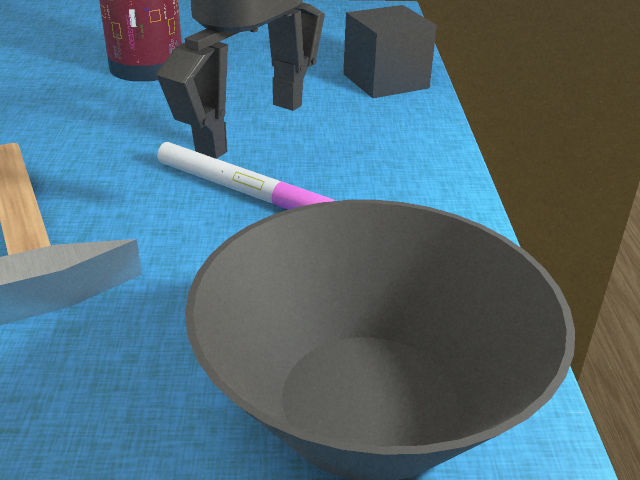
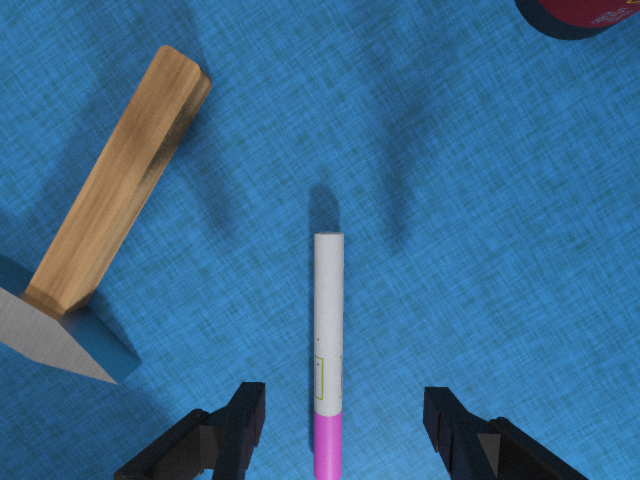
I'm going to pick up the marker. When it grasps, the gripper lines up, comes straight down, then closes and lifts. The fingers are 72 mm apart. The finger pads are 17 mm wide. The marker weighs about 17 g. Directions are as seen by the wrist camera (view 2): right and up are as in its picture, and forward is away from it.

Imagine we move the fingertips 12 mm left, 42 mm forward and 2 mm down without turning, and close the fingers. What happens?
It's held firmly, and lifts cleanly.

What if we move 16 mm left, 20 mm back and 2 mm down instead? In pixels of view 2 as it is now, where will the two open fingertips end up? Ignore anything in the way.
[218, 426] and [396, 431]

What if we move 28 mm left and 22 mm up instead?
[204, 351] and [361, 355]
